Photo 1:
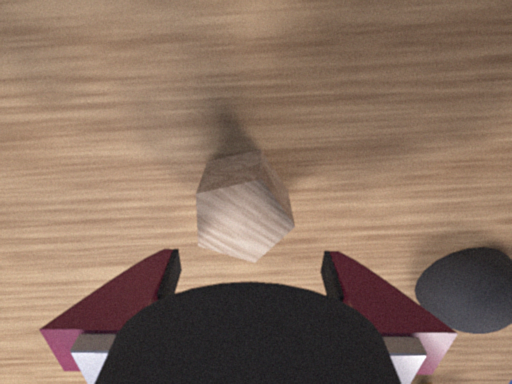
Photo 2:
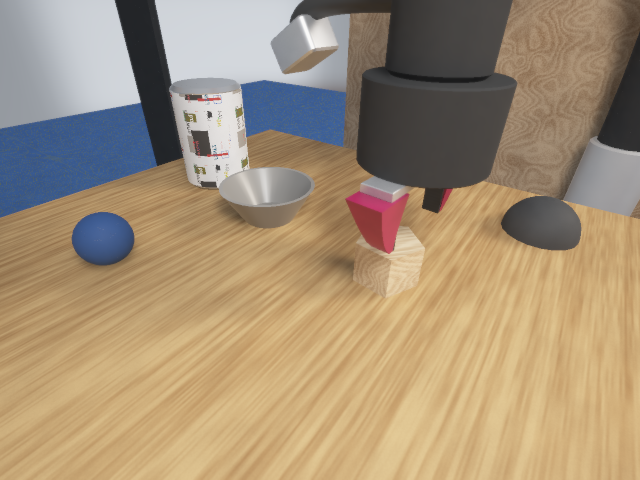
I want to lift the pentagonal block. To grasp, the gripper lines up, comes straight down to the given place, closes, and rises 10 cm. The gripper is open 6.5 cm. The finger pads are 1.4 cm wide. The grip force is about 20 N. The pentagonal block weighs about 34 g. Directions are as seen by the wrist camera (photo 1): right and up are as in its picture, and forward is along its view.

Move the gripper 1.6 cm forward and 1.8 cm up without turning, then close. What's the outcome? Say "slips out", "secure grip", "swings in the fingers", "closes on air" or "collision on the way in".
secure grip
